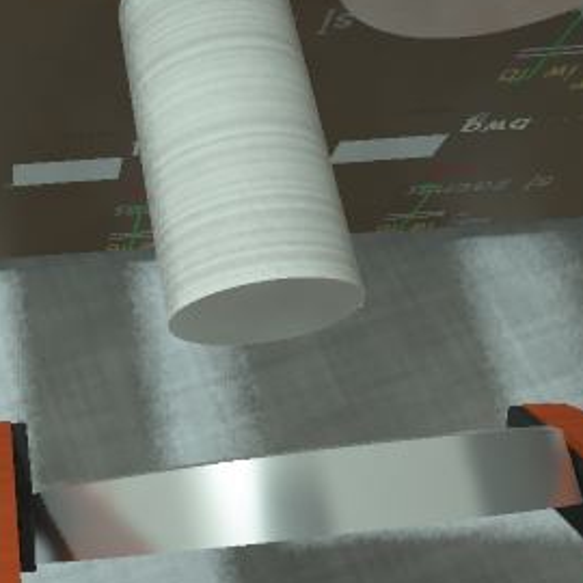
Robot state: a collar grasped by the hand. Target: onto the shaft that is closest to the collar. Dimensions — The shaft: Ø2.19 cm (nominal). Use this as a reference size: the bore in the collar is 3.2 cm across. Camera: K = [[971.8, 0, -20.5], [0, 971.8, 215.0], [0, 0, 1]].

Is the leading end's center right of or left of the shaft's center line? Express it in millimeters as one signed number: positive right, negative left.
-2.0

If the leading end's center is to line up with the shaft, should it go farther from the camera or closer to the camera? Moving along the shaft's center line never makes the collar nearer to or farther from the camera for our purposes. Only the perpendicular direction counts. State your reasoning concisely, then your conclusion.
Leading end at (277, 467), shaft at (264, 314)
Gap along the axis ≈ 15.6 mm
Pushed straight on, it lands at (251, 337)
Its miss has a component of 21.0 px farther from the camera
Scale that way ≈ 2.61 px/mm
Offset = 21.0 / 2.61 = 8.0 mm
Answer: Closer

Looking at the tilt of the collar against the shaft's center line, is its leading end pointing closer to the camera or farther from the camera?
Closer

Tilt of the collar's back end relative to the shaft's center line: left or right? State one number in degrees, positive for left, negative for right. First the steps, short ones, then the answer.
Leading end at (277, 467)
10 mm back along its center line: (296, 559)
If it were straight, that would be at (295, 558)
The difference has a component of 0.3 px right
At about 9.34 px/mm, that's 0.3 / 9.34 = 0.0 mm
Its back end leans asin(0.0 / 10) = 0° that way
Answer: 0
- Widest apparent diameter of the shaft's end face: 199 px
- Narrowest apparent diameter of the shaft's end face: 61 px
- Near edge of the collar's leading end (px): (271, 452)
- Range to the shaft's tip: 11.6 cm
